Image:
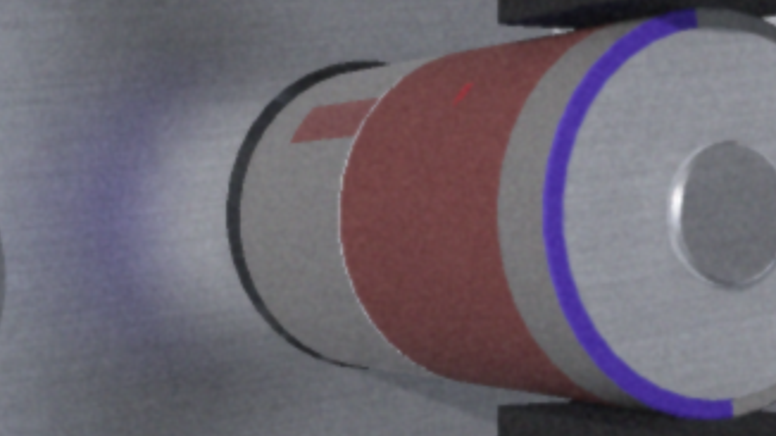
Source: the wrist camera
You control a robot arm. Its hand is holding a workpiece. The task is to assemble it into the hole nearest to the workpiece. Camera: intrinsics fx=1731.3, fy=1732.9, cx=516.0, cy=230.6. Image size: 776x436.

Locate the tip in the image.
(377, 218)
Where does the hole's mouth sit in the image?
(371, 214)
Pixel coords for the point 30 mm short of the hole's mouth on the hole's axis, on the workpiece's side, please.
(547, 210)
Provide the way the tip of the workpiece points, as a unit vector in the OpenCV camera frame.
[-0.50, 0.00, 0.86]
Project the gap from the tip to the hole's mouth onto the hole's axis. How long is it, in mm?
1.2 mm
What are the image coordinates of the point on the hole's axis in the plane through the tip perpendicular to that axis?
(377, 214)
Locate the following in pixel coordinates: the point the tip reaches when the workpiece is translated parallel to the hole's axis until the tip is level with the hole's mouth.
(371, 218)
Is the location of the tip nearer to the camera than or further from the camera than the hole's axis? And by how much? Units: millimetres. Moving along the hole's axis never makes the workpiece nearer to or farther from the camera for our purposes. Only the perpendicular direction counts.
0.0 mm
